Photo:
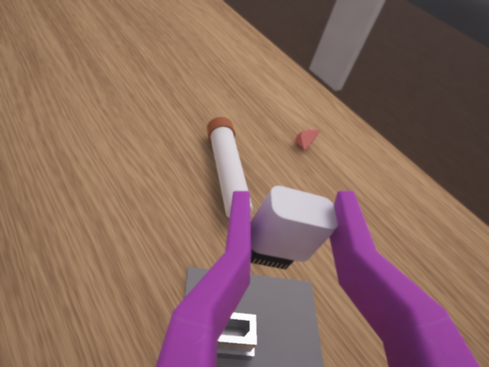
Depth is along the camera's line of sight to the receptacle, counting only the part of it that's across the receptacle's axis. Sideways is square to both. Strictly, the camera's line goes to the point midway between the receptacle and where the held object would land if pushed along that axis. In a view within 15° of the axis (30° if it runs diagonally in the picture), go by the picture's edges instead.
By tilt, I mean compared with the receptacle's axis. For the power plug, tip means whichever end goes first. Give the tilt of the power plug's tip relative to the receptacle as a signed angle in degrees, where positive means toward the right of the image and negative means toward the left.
-6°
